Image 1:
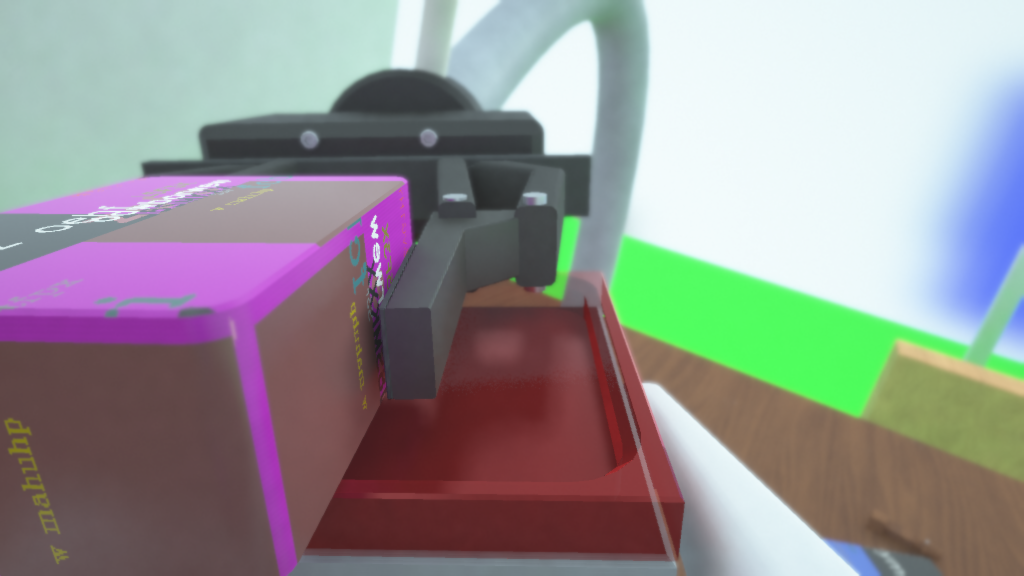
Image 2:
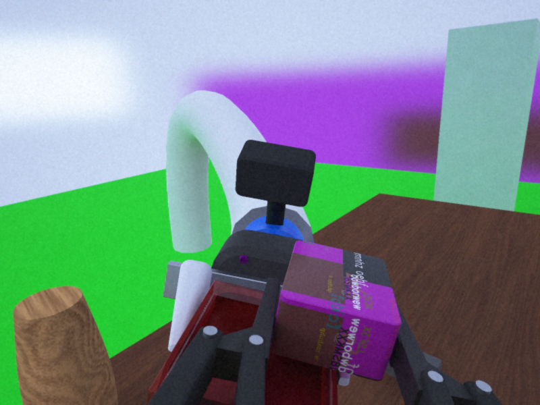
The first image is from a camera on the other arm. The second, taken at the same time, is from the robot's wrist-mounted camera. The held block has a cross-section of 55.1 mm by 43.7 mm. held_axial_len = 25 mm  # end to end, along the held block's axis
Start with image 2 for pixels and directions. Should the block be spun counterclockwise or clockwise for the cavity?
Counterclockwise
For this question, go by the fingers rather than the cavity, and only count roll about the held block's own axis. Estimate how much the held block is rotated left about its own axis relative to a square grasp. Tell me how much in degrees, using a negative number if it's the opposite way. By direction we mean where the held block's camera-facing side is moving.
5
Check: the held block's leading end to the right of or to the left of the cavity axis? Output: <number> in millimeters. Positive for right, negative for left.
25.3
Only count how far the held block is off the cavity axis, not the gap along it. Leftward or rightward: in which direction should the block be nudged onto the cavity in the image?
Leftward
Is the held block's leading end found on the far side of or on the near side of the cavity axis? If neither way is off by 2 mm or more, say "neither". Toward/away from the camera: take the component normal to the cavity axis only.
far side
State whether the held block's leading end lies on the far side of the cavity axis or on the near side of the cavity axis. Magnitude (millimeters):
21.7 mm to the far side
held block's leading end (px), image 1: [209, 408]
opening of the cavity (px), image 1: [438, 342]
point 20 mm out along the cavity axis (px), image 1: [431, 219]
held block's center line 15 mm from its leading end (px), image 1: [185, 300]
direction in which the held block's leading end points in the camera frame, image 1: [0.01, 0.94, 0.35]
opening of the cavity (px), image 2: [261, 339]
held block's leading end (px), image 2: [327, 324]
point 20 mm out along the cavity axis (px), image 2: [269, 296]
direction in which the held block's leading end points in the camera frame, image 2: [-0.17, 0.94, 0.31]
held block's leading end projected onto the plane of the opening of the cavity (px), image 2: [327, 324]
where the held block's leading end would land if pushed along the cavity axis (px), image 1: [209, 409]
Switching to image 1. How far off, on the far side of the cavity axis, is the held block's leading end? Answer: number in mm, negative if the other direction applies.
-9.4
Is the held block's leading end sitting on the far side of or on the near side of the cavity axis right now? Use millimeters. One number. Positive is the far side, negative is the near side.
-9.4
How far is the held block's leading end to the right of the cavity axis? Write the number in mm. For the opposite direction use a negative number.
-31.9
